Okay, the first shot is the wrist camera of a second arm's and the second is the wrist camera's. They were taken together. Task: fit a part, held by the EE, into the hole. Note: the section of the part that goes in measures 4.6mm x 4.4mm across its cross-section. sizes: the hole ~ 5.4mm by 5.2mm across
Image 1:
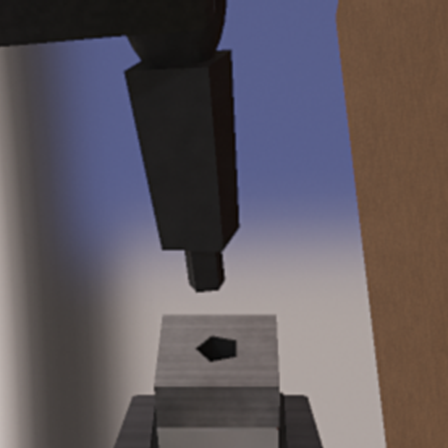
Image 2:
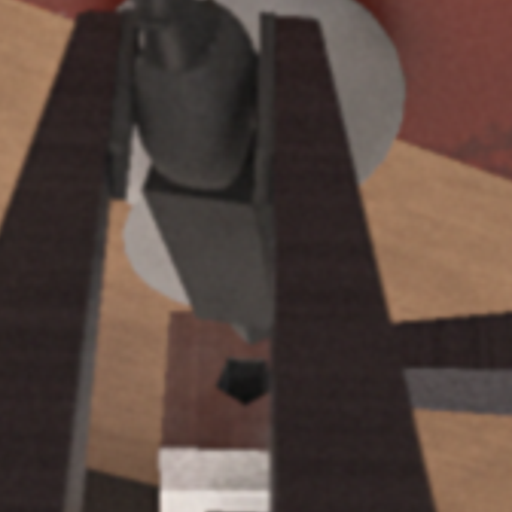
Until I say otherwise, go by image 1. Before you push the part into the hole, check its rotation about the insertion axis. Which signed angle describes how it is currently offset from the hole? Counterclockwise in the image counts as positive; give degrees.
-14°
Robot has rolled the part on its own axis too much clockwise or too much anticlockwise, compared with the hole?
clockwise
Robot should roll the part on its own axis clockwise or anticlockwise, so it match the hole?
anticlockwise
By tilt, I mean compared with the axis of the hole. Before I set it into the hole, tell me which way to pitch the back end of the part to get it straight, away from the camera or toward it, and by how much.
Toward the camera by 9°
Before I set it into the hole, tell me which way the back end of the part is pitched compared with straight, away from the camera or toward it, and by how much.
Away from the camera by 9°
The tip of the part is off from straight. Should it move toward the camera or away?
away
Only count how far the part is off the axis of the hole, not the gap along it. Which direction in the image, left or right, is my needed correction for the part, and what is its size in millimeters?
Right, 1.1 mm
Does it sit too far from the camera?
No.
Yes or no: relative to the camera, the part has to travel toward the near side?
No
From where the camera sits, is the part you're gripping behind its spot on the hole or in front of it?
In front
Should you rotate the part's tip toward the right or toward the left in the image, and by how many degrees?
Toward the left, 5°
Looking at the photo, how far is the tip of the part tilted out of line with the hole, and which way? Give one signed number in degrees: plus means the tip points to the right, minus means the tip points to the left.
5°
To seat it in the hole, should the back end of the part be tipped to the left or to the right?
right
